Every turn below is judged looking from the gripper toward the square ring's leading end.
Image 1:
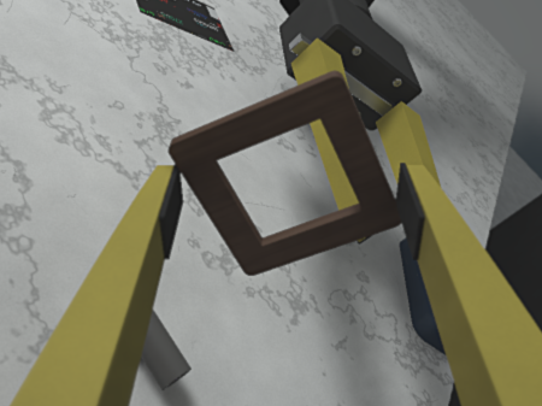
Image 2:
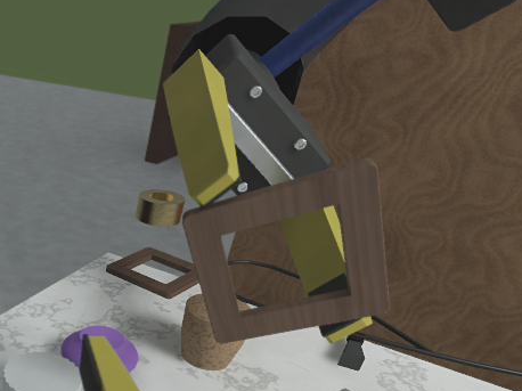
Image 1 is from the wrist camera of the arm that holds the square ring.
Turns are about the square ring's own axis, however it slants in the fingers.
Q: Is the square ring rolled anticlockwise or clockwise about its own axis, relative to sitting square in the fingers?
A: Anticlockwise
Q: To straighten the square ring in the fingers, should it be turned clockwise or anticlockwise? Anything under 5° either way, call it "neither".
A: Clockwise
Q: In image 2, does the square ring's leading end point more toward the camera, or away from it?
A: Toward
